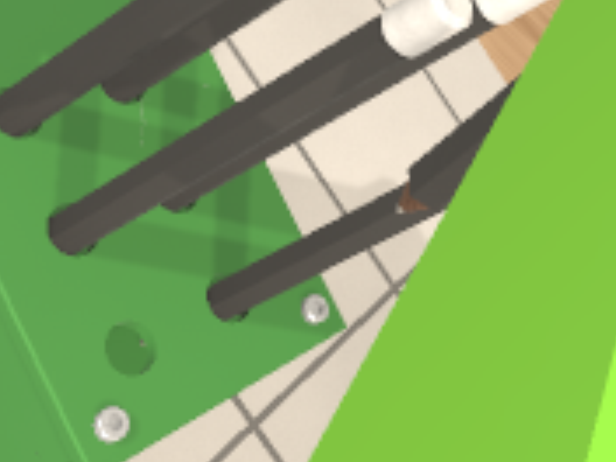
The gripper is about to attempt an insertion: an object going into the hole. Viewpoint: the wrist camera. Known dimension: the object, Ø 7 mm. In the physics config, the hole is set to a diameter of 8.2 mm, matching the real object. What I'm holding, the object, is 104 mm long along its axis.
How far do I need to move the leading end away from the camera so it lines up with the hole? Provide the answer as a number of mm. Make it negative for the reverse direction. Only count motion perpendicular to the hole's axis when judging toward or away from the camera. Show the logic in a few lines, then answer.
Leading end at [399, 210], hole at [131, 348]
Gap along the axis ≈ 60.6 mm
Pushed straight in, it lands at [113, 357]
Its miss has a component of 19.4 px nearer to the camera
Scale that way ≈ 6.3 px/mm
Offset = 19.4 / 6.3 = 3.1 mm
So: 3.1
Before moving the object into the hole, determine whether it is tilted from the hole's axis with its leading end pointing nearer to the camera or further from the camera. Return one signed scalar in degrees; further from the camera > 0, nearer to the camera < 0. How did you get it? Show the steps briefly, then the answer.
Leading end at [399, 210]
20 mm back along its center line: [470, 153]
If it were straight, that would be at [514, 150]
The difference has a component of 33.5 px nearer to the camera
At about 5.53 px/mm, that's 33.5 / 5.53 = 6.1 mm
Its back end leans asin(6.1 / 20) = 18° that way, so its leading end points further from the camera
So: 18
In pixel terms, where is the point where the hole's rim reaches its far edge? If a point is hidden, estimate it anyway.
[153, 336]
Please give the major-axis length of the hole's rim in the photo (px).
56
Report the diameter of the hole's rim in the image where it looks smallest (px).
50
